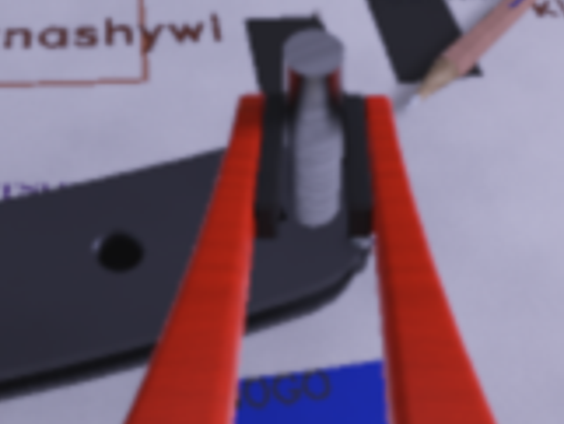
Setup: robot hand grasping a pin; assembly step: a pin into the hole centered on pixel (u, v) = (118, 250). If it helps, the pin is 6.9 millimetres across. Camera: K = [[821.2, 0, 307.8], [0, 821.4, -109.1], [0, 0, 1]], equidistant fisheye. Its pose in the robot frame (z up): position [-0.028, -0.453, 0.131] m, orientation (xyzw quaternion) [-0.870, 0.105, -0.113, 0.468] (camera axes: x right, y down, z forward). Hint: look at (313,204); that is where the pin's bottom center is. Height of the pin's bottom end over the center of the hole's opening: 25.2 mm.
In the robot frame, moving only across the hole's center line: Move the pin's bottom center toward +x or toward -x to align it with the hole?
-x

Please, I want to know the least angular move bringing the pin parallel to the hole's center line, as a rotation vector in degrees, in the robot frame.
[-2, 6, 0]

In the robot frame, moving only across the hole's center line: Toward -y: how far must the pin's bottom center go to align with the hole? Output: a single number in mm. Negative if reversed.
-13.4

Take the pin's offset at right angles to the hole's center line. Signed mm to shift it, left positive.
29.2 mm

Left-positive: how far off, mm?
-29.2 mm

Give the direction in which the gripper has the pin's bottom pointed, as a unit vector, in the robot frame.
[0.11, 0.04, -0.99]

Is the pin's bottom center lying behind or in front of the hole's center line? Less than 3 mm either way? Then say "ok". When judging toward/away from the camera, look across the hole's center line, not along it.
In front

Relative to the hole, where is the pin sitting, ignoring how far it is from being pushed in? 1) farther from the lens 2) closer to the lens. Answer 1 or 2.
2

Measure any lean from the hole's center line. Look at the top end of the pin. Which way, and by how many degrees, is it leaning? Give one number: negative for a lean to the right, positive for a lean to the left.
+6°

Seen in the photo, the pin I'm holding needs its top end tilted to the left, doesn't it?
No

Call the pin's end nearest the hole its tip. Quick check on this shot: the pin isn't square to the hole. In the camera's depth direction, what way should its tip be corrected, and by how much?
Toward the camera, 3°

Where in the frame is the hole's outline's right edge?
(141,252)

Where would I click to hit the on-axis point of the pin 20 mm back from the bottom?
(314,117)

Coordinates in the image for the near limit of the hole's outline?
(116,269)

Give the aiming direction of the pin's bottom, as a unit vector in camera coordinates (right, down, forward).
[0.00, 0.80, 0.59]

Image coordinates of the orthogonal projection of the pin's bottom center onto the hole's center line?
(106,158)

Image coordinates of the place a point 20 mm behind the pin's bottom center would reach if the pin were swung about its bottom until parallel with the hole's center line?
(330,109)

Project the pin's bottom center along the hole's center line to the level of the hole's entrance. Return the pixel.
(297,291)
